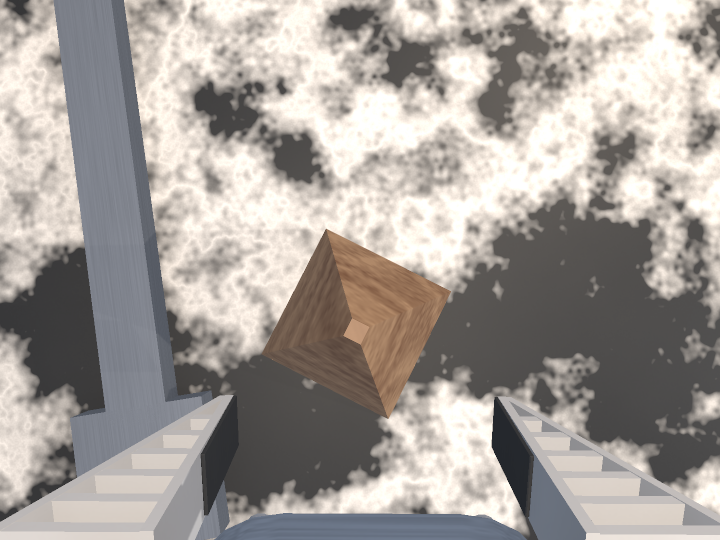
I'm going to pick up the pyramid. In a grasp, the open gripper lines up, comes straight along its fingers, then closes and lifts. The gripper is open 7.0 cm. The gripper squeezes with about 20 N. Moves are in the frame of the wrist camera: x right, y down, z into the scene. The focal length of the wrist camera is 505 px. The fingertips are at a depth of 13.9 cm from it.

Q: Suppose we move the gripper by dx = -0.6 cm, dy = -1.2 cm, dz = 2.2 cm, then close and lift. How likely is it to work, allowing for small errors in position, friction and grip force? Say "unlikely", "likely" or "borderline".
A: borderline

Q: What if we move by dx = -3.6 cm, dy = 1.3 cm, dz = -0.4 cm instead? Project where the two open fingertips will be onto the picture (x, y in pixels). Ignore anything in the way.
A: (98, 475) and (361, 476)

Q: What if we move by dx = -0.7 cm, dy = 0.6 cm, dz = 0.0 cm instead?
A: (212, 441) and (466, 442)

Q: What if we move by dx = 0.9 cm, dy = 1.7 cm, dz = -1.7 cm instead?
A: (260, 513) and (549, 514)

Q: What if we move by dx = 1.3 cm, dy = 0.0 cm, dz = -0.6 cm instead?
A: (283, 427) and (549, 428)
